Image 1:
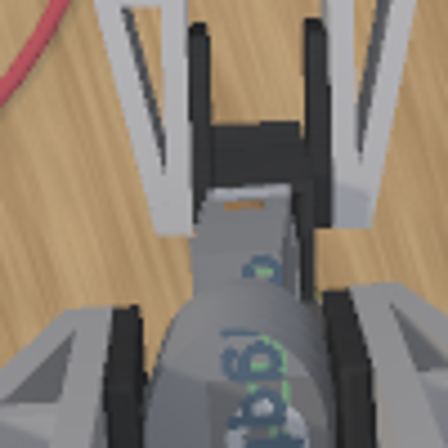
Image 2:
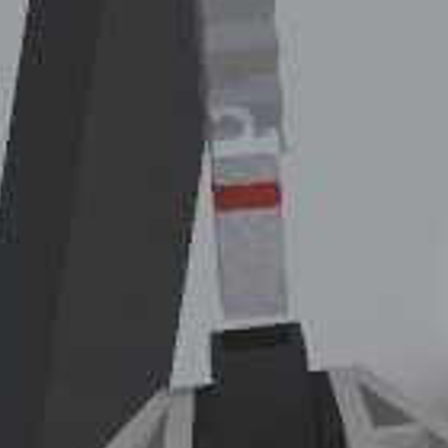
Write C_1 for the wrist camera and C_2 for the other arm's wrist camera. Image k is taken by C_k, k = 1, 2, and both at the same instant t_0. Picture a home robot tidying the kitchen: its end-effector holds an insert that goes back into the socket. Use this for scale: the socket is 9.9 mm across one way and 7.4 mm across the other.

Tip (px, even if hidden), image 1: [264, 271]
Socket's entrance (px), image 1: [264, 244]
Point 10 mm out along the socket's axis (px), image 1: [266, 267]
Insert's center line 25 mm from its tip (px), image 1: [255, 330]
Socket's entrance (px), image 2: [256, 338]
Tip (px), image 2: [253, 308]
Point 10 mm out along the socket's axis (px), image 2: [245, 252]
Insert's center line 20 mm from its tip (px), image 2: [241, 135]
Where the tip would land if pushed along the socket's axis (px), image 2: [256, 334]
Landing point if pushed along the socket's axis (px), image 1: [263, 264]
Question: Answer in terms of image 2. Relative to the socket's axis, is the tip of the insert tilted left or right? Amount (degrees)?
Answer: 3.0° left
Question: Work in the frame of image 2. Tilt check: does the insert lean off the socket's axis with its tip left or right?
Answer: Left
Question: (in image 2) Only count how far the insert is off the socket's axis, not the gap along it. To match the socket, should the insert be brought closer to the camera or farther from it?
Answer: Closer
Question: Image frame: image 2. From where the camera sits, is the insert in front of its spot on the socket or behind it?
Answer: behind
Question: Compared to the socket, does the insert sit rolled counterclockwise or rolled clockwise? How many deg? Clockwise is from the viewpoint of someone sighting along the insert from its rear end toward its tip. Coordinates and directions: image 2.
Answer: 2.7° counterclockwise
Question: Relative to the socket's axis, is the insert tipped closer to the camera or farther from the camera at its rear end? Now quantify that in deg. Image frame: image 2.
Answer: 1.9° closer
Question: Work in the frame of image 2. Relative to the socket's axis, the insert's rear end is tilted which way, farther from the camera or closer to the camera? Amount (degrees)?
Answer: 1.9° closer
